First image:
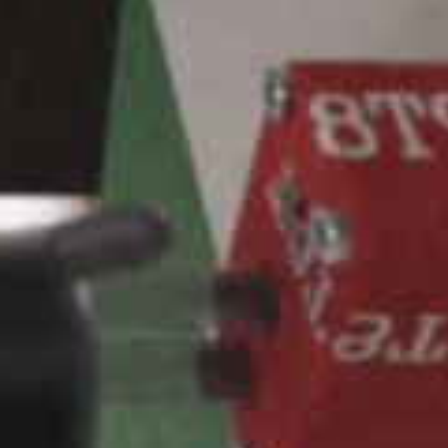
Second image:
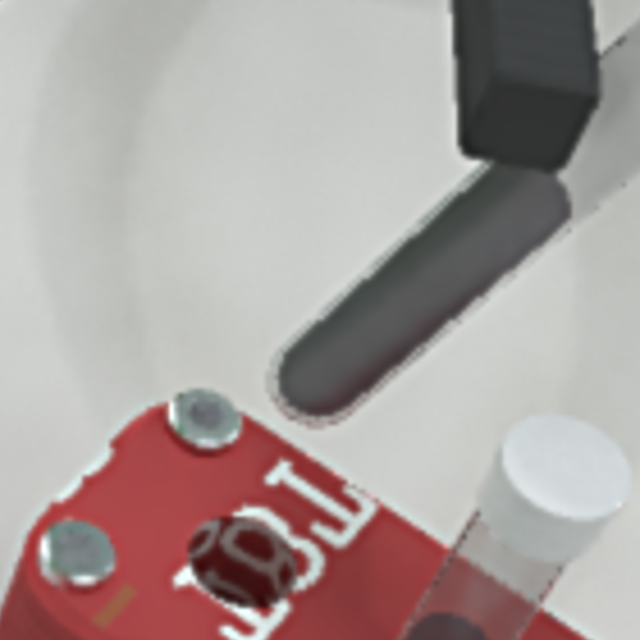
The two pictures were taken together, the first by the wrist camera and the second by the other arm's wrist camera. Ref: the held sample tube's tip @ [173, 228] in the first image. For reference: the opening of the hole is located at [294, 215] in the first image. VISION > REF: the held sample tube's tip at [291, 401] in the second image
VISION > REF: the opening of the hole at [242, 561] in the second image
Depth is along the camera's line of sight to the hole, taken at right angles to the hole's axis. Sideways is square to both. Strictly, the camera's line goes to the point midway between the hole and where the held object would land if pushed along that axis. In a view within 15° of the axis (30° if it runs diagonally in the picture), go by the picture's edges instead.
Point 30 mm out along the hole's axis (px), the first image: [65, 213]
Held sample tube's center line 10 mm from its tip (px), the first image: [96, 246]
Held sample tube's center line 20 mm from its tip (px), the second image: [429, 281]
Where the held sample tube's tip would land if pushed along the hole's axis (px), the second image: [238, 514]
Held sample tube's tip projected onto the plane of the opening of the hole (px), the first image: [308, 229]

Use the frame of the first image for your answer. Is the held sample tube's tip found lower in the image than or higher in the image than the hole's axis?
Lower

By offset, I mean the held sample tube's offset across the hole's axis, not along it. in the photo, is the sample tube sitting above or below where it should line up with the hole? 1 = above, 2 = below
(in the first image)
2

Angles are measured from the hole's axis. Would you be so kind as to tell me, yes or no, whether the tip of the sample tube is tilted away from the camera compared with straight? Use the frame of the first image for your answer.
No

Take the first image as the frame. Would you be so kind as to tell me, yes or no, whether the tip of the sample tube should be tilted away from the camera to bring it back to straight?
Yes

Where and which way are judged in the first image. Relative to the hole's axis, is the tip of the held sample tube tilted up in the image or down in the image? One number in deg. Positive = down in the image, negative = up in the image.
-13

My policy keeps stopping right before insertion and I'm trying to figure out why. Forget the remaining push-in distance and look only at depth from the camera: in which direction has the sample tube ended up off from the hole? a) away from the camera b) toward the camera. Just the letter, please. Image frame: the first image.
b

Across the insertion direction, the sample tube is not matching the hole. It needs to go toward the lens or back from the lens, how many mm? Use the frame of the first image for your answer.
Back from the lens, 5.0 mm.

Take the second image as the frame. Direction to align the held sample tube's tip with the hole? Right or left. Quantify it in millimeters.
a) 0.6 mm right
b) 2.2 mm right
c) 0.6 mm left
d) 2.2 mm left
b

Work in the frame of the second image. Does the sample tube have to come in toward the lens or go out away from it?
in
